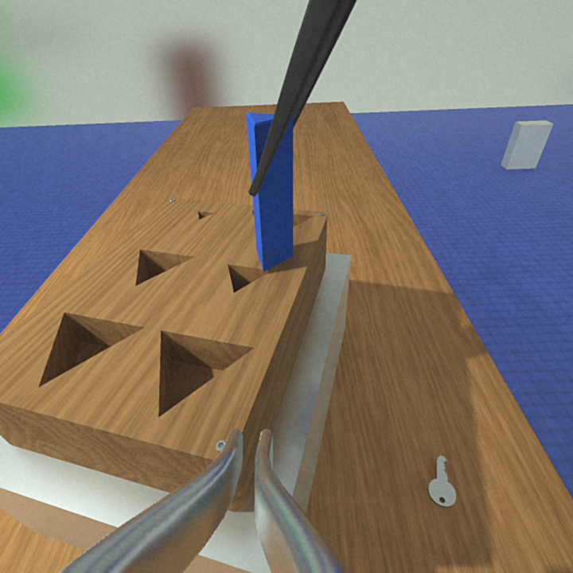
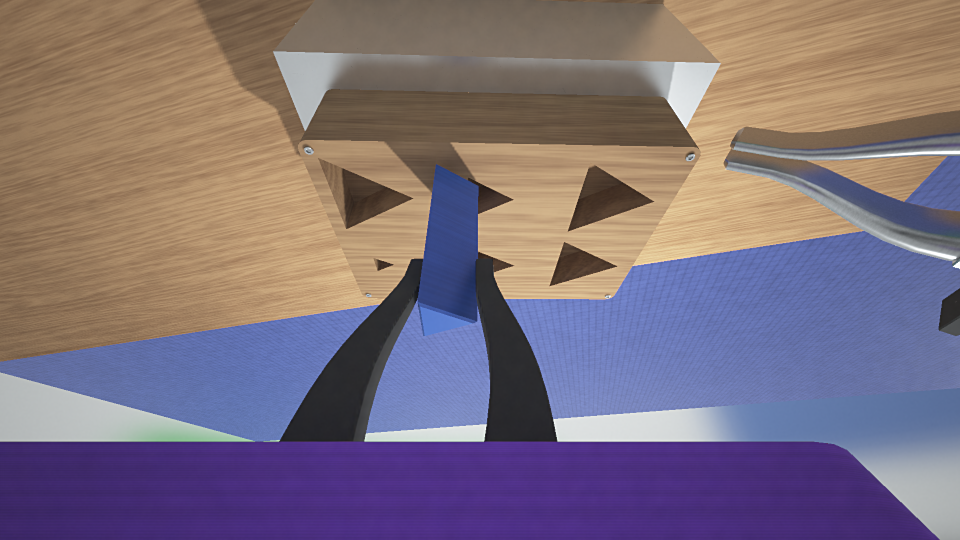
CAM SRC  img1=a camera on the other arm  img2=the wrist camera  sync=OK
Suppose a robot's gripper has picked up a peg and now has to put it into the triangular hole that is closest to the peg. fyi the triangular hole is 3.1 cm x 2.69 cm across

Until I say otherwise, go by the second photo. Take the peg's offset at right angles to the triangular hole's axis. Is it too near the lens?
Yes

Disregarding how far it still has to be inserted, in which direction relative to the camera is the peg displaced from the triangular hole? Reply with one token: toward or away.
toward
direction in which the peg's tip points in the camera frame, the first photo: [0.00, 0.78, 0.63]

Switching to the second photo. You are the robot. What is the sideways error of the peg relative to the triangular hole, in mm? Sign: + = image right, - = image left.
-18 mm

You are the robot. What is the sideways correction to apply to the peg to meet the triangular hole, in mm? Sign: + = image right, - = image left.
+18 mm
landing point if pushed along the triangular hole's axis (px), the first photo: (271, 261)

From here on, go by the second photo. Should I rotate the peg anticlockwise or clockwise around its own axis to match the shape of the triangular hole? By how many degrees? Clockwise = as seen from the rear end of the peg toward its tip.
1.0° anticlockwise
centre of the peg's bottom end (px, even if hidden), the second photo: (451, 183)
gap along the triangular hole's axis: 1 mm
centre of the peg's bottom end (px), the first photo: (271, 260)
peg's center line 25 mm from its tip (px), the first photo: (269, 226)
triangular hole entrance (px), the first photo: (244, 275)
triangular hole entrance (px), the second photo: (483, 199)
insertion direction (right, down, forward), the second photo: [-0.01, -0.80, 0.60]
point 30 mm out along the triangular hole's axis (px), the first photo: (238, 233)

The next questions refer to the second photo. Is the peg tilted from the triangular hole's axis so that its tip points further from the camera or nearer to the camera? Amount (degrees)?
1.6° further

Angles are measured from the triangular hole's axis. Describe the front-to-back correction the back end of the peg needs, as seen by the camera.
Leaning away from the camera
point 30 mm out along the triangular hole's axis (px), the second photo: (484, 237)
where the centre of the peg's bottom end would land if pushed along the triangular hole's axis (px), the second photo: (451, 182)
